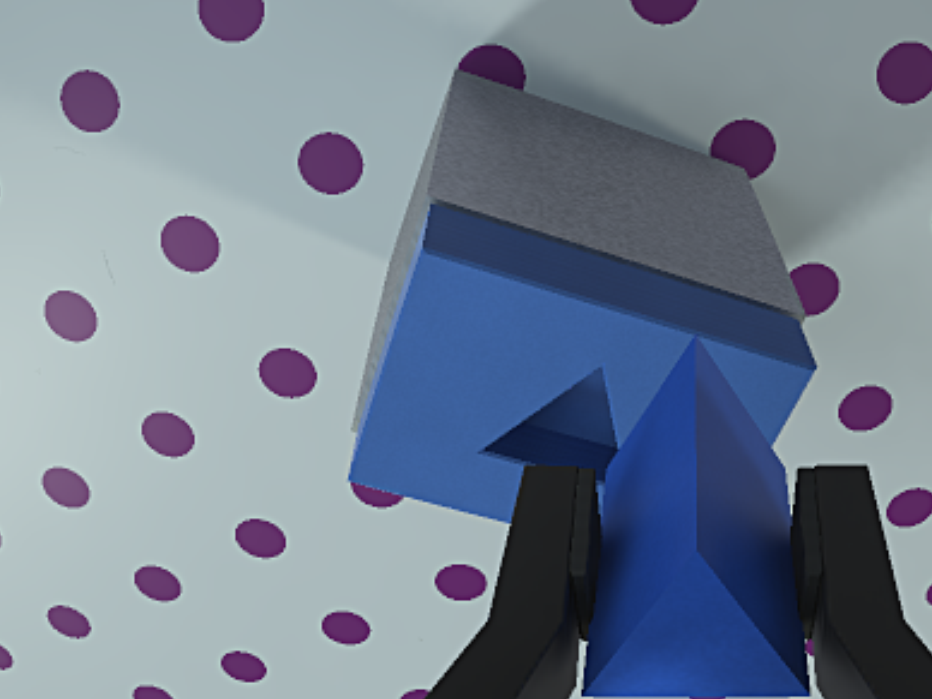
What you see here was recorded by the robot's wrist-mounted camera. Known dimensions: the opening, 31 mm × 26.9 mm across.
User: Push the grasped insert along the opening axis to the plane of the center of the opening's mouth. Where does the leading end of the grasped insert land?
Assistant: (667, 290)

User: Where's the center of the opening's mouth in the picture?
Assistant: (569, 438)

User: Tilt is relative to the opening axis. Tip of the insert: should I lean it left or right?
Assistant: Left.

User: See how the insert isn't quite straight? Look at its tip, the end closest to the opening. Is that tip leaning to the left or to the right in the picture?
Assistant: Right

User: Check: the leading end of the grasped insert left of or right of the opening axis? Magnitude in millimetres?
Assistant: Right, 21.8 mm

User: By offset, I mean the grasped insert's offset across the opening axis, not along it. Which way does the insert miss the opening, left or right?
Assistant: right

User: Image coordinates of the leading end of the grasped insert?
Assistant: (695, 426)

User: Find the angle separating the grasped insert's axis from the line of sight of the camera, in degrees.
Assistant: 34.0°

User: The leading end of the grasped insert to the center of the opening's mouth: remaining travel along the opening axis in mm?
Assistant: 41.2 mm

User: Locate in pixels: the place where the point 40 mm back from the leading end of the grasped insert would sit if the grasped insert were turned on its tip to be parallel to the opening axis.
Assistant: (737, 619)

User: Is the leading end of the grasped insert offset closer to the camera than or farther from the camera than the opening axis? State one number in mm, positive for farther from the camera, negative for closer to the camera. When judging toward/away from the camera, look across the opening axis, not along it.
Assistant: -31.1

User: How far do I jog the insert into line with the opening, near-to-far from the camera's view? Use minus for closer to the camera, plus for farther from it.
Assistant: +31.1 mm

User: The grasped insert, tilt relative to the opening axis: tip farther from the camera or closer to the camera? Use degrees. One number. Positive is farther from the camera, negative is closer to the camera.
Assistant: 3.7

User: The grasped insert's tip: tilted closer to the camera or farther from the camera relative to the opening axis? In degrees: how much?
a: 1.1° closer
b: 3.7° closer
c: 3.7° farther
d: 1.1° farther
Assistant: c

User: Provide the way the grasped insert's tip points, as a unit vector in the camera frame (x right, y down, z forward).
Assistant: [0.01, -0.44, 0.90]

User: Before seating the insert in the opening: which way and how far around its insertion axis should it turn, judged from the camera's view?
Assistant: clockwise 23.5°

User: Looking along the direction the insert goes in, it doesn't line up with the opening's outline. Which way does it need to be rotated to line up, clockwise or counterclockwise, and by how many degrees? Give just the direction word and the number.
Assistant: clockwise 23.5

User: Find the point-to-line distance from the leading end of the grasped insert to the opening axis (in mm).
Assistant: 37.9 mm
